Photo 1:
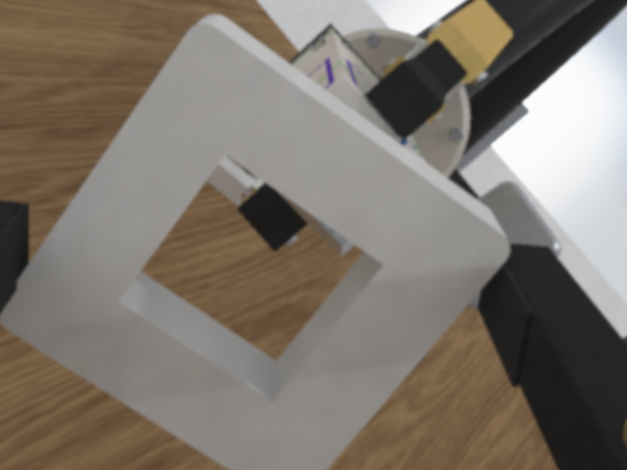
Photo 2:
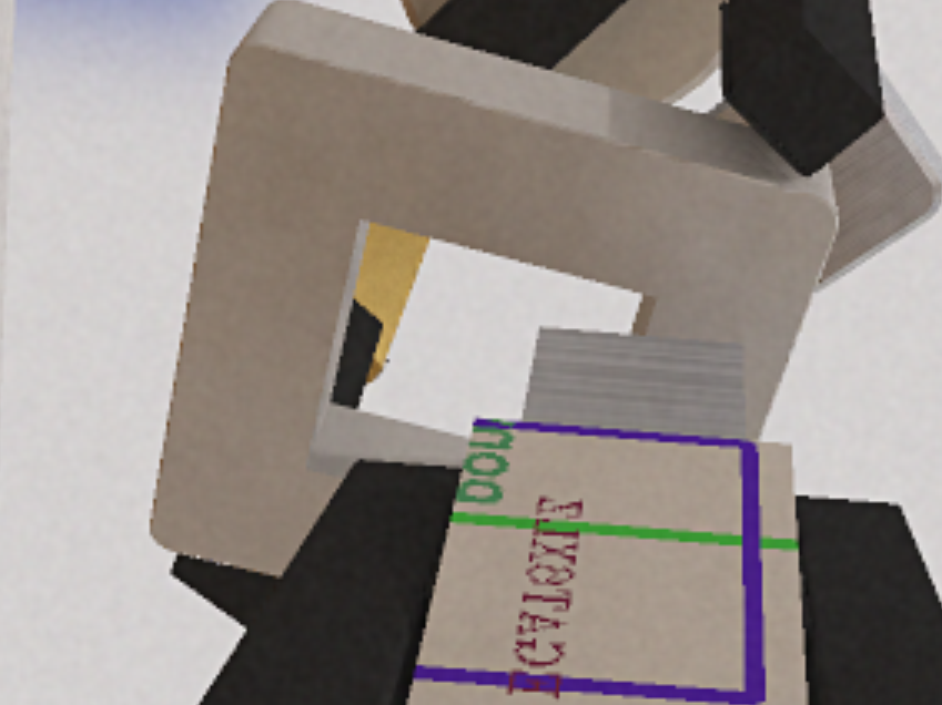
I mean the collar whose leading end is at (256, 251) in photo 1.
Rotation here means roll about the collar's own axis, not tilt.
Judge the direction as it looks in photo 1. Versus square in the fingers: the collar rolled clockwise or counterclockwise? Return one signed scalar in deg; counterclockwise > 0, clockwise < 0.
-31
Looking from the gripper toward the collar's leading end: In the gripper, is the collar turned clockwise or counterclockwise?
Clockwise
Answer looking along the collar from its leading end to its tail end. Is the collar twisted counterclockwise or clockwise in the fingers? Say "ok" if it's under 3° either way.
Counterclockwise
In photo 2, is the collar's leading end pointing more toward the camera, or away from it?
Toward
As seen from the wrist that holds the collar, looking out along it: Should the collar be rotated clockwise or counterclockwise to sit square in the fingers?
Counterclockwise
